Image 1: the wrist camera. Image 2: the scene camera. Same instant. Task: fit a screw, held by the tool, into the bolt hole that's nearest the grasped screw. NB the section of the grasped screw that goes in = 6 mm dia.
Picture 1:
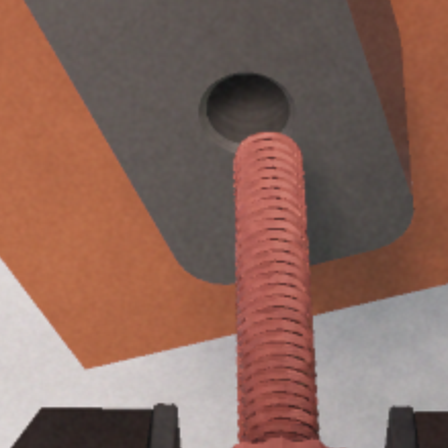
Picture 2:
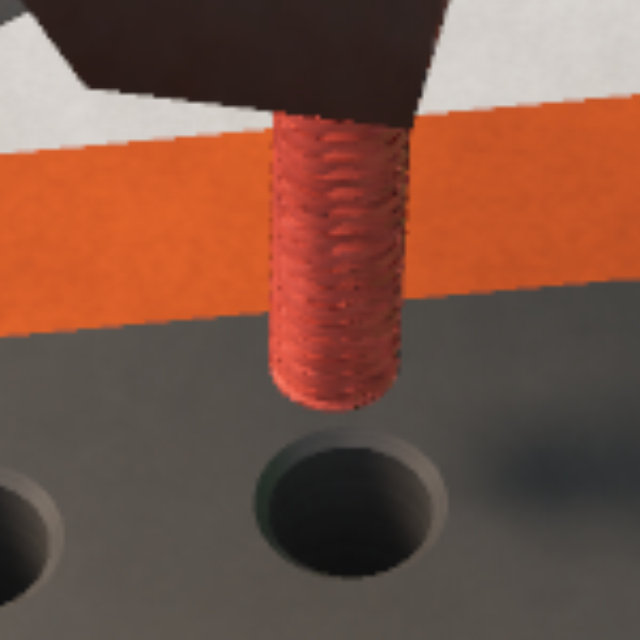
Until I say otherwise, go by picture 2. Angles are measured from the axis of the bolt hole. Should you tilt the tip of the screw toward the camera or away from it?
away
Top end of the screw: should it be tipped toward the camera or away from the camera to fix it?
toward
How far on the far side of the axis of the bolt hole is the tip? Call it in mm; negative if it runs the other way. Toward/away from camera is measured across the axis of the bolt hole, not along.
2.2
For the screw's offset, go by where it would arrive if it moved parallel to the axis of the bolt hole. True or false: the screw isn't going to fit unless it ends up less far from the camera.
True
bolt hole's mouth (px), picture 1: [247, 115]
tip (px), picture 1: [268, 158]
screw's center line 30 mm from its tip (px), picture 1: [278, 438]
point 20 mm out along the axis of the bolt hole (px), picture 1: [242, 276]
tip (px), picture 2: [333, 365]
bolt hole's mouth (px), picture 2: [350, 503]
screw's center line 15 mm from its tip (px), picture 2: [341, 137]
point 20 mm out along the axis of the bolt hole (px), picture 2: [356, 221]
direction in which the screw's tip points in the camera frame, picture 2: [0.07, 0.62, 0.78]
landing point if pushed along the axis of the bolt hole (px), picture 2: [332, 464]
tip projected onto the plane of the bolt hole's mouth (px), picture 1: [269, 103]
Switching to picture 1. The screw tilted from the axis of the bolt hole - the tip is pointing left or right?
left
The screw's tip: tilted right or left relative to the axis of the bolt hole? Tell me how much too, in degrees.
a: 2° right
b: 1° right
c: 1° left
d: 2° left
d
